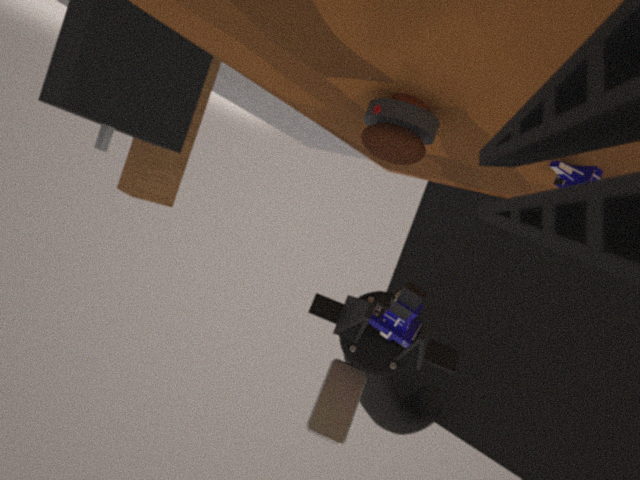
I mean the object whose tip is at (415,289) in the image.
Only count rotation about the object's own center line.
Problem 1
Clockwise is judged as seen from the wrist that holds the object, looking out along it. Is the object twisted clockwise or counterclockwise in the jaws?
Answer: Counterclockwise

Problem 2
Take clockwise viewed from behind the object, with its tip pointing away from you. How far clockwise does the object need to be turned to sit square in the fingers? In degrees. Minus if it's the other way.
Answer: +12

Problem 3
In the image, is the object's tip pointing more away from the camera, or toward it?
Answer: Toward
